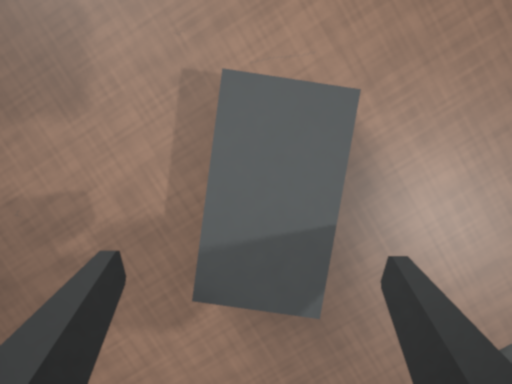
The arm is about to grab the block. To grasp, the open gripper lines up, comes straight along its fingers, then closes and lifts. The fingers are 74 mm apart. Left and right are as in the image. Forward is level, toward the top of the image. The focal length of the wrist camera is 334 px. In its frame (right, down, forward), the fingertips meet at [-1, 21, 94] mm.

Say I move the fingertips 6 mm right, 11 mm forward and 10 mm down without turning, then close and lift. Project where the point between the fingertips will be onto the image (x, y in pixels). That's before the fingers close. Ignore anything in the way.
[272, 221]

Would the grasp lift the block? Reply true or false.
false

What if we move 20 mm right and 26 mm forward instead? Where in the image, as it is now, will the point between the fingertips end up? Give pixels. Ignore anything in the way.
[327, 173]

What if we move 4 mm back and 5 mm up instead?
[253, 286]

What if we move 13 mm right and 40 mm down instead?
[285, 232]

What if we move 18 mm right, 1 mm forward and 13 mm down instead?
[308, 249]

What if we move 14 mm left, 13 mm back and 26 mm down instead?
[216, 276]
